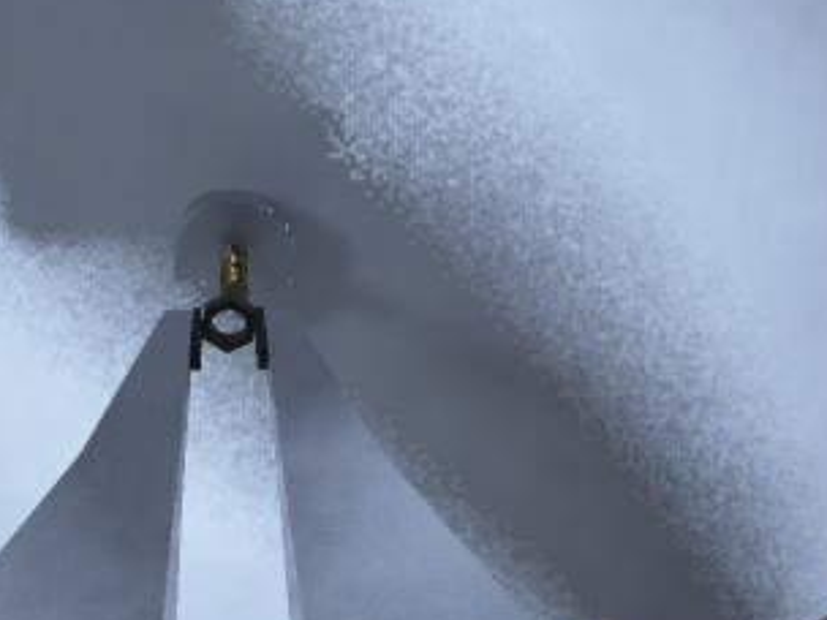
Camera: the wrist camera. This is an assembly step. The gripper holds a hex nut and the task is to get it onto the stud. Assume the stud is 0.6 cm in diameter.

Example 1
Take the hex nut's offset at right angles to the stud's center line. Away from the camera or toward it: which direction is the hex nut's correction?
Toward the camera.
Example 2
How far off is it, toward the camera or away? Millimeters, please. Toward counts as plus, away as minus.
-1 mm
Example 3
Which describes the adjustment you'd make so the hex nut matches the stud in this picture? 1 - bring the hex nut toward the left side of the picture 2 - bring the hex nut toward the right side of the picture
2
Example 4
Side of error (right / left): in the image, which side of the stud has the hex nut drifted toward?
Left
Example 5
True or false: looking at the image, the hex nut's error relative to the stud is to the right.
False
